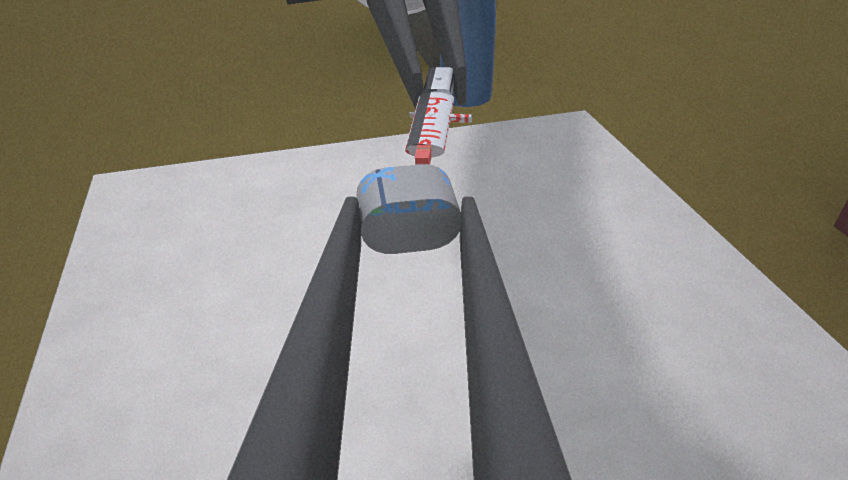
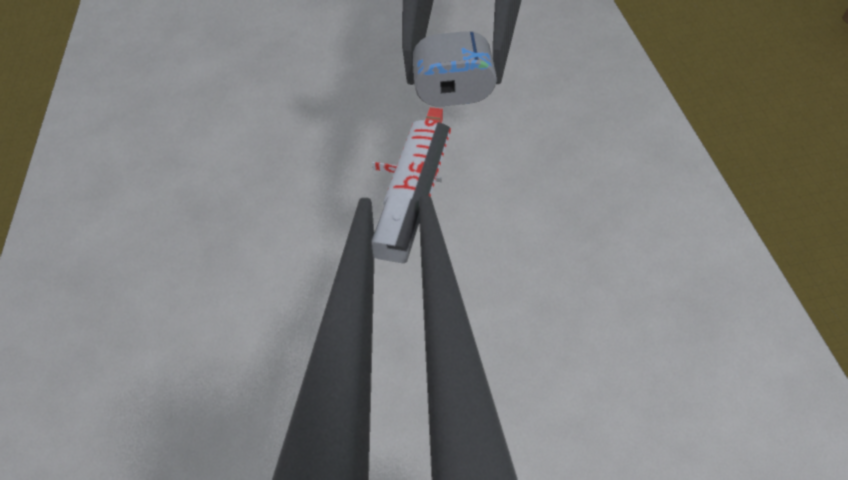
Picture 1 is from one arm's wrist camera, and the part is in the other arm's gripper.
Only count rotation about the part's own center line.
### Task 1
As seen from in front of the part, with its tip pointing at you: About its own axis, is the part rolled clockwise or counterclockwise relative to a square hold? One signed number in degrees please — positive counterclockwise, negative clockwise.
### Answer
-2
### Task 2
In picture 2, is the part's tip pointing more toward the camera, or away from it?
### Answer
away
